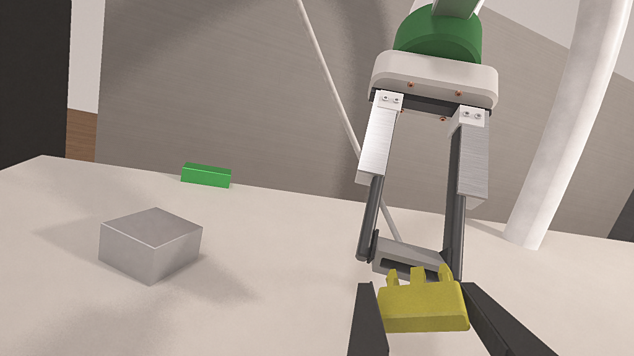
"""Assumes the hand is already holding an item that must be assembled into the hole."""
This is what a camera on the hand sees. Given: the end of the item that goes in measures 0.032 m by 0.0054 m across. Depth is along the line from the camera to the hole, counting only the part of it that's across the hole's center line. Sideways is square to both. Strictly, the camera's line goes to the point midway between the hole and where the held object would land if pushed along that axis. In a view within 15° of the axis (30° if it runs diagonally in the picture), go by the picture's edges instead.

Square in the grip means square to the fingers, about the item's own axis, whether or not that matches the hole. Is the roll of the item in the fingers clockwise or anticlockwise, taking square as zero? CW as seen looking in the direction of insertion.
Anticlockwise
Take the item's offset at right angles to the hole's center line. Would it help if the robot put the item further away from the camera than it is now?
Yes
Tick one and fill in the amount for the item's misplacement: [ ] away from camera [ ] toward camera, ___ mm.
Toward camera, 1 mm
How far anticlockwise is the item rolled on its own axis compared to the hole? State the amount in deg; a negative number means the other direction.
28.4
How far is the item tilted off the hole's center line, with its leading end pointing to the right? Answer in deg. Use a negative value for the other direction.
10.7
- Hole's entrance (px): (410, 270)
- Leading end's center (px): (418, 271)
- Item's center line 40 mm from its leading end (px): (418, 320)
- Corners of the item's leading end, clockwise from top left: (389, 269), (446, 263), (448, 272), (392, 278)
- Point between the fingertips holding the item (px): (413, 289)
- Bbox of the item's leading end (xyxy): [389, 263, 448, 278]
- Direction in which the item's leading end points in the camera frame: [0.33, -0.18, 0.93]
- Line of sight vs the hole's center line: 25.7°
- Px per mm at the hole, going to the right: 1.9
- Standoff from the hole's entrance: 0.005 m
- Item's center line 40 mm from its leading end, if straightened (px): (437, 316)
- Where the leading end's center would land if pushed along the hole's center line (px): (416, 266)
